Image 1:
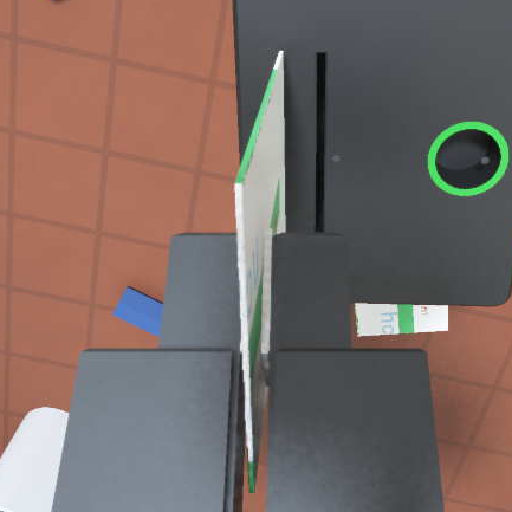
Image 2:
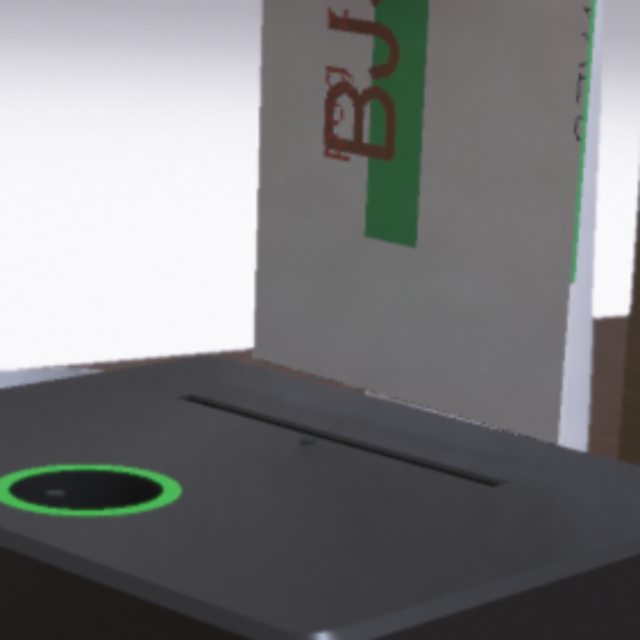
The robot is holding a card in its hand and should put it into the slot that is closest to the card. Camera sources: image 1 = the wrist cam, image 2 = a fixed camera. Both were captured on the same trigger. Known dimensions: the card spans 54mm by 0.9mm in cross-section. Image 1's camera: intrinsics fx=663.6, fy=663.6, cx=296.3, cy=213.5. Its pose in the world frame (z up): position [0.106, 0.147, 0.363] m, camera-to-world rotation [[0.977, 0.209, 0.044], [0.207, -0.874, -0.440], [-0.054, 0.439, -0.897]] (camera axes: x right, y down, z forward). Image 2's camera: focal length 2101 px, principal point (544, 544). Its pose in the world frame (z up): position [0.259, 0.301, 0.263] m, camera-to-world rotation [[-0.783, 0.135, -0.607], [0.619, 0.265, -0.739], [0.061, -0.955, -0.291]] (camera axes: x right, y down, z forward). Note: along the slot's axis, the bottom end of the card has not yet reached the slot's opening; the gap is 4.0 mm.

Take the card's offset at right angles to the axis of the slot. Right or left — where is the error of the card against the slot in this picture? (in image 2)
Right
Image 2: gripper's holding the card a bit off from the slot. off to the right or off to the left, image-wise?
to the right
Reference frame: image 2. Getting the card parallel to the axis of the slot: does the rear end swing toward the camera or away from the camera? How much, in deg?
Away, 1°
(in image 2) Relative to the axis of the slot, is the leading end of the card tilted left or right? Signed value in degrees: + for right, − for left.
0
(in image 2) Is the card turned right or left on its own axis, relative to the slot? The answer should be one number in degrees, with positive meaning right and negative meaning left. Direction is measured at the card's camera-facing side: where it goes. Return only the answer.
0
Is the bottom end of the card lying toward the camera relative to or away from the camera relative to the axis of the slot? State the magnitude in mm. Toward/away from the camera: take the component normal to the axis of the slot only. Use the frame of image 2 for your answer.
Away, 5.6 mm
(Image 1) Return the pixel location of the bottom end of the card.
(282, 155)
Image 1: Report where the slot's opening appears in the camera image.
(320, 157)
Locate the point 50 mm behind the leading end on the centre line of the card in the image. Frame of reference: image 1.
(266, 242)
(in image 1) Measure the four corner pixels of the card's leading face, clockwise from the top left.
(279, 56), (283, 56), (285, 242), (282, 242)
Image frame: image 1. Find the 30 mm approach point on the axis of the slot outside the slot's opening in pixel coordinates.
(317, 205)
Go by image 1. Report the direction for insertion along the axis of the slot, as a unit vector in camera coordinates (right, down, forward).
[0.05, -0.44, 0.90]
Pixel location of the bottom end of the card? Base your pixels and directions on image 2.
(398, 399)
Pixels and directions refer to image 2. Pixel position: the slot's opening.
(332, 437)
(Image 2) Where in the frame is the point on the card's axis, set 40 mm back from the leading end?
(414, 84)
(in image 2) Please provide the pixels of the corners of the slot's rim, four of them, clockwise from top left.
(181, 397), (193, 395), (503, 482), (491, 485)
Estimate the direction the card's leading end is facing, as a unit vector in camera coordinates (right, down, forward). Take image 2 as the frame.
[-0.07, 0.95, 0.31]
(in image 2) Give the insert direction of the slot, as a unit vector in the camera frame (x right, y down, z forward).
[-0.06, 0.95, 0.29]
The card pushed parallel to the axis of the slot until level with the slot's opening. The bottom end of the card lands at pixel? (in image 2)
(397, 429)
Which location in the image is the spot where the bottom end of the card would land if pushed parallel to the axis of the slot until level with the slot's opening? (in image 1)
(283, 149)
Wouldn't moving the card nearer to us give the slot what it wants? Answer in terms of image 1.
No
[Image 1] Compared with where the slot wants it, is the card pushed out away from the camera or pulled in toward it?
Pulled in
